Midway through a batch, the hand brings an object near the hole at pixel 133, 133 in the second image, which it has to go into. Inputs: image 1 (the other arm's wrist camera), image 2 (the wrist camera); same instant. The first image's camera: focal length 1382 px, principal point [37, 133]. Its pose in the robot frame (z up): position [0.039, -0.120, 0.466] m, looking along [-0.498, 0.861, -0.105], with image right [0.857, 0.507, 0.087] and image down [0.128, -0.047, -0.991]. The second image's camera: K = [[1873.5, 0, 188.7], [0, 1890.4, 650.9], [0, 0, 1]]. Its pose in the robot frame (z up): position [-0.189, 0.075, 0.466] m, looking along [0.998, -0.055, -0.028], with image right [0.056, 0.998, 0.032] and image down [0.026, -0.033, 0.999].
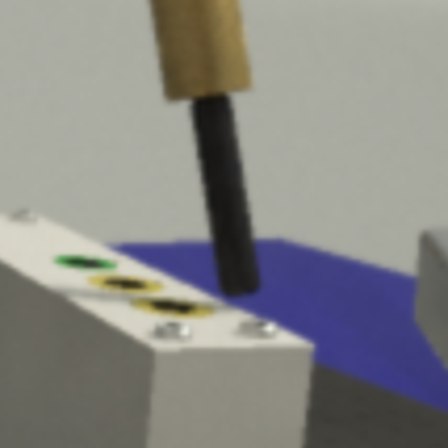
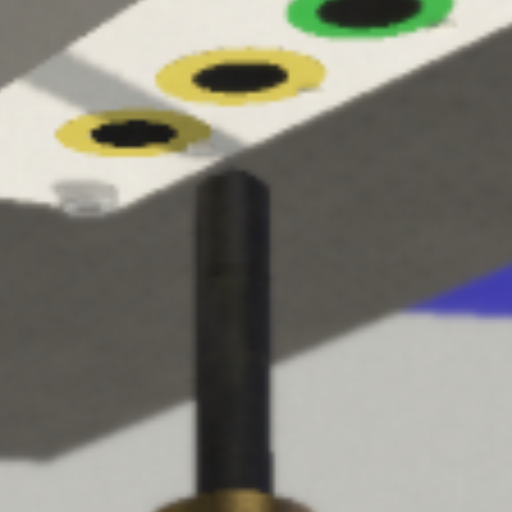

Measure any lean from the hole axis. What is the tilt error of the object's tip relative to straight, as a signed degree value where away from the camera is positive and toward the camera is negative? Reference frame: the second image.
+16°

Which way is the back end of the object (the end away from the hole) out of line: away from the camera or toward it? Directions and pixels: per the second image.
Toward it

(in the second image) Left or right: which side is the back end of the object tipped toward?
Left

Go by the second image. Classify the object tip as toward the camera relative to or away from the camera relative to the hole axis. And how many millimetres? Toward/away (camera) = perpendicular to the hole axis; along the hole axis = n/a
7 mm away

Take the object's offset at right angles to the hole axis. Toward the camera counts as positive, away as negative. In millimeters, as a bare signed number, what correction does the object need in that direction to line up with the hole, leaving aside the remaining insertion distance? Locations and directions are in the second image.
7
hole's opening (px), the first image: [172, 307]
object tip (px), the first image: [241, 294]
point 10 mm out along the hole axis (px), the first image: [179, 240]
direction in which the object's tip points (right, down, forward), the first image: [0.16, 0.99, -0.02]
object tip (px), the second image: [231, 183]
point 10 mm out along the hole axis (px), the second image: [137, 259]
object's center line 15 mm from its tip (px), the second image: [232, 348]
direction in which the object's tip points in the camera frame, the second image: [0.00, -0.96, 0.30]
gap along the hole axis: 2 mm
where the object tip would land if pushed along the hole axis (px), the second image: [230, 157]
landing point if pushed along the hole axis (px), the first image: [239, 309]

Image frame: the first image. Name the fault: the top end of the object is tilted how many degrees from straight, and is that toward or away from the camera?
5 degrees away from the camera

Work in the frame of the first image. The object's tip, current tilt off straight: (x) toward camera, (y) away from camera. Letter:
x

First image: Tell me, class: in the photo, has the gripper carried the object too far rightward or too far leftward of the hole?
It has carried it too far rightward.

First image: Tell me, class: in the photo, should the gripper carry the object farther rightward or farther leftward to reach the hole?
It should carry it farther leftward.
